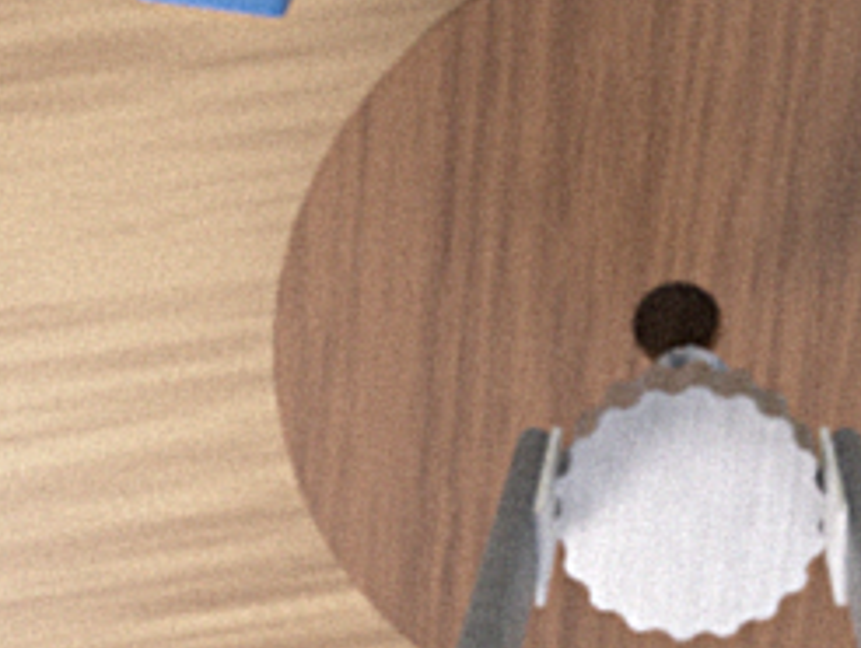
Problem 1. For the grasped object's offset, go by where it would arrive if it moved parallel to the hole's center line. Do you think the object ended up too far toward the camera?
No
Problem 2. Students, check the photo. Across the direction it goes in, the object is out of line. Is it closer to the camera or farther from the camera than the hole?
Farther
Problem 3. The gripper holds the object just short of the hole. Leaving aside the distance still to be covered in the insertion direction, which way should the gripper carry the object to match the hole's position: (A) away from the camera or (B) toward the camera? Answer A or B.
B
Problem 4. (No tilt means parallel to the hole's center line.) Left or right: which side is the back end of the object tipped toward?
Left
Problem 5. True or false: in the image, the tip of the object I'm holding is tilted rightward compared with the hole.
True
